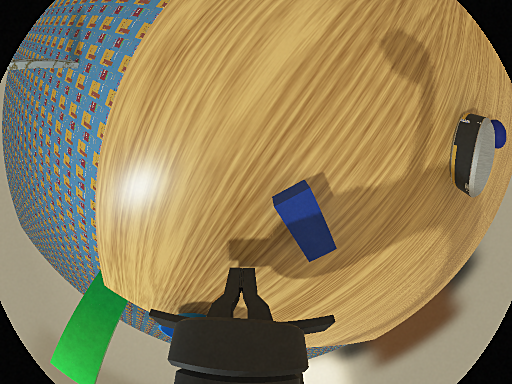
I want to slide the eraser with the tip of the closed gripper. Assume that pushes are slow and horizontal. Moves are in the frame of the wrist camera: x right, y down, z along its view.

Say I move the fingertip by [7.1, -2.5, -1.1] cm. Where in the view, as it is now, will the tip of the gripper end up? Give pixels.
[336, 242]

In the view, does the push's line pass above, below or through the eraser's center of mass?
Below it

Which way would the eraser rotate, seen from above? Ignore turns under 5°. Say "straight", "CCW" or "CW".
CCW

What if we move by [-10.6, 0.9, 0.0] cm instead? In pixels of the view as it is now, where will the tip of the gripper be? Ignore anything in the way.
[134, 266]
